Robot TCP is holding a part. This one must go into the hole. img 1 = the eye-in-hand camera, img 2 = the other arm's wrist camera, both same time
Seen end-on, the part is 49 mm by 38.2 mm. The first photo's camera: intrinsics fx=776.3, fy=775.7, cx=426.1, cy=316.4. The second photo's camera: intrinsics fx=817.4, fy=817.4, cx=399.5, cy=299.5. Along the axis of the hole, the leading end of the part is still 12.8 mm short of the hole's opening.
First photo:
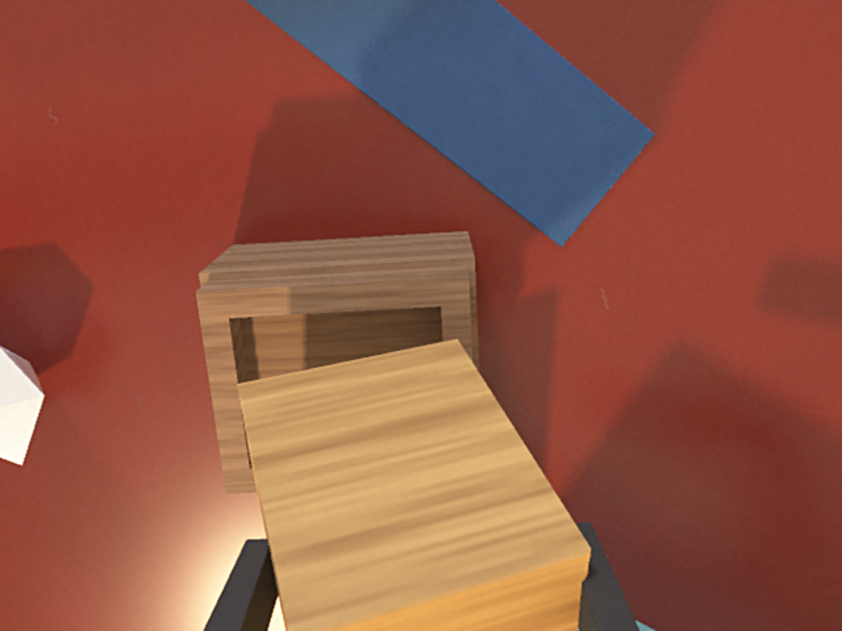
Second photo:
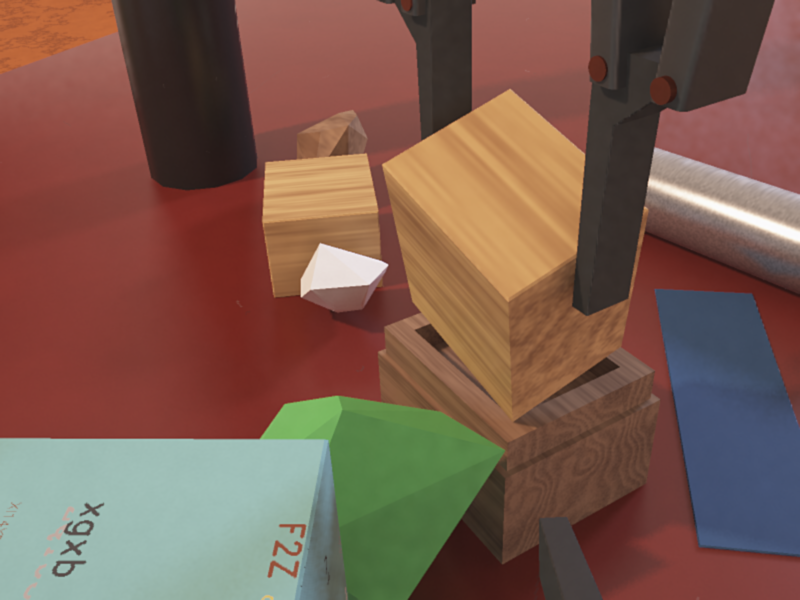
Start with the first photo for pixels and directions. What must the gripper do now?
Tilt the part's back end 22° left and 11° closer to the camera, pivoting on its leading end. Shift the part 5.2 mm left and 2.3 mm closer to the camera. Then guide it straight in.
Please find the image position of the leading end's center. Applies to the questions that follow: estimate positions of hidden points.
(356,425)
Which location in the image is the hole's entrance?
(342,390)
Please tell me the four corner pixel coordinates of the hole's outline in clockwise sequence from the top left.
(228,318), (441,306), (449,458), (249,468)
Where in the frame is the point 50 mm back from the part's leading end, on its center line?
(424,602)
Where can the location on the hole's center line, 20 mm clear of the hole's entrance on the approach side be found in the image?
(332,424)
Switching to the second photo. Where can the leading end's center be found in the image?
(513,324)
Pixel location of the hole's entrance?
(513,347)
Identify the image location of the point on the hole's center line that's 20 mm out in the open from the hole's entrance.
(515,292)
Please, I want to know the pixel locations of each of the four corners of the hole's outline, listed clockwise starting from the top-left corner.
(413,329), (513,290), (620,367), (512,418)
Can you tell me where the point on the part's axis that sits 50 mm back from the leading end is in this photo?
(510,219)
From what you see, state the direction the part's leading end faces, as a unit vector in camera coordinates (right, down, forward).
[0.13, 0.53, 0.84]
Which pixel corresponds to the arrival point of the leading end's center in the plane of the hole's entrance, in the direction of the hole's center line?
(511,359)
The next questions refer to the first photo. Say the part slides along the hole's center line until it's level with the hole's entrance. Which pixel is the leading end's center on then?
(360,403)
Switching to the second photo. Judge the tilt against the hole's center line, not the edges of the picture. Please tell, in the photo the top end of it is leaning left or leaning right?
left
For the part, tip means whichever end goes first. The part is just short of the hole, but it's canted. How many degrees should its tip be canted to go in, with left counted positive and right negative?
+2°
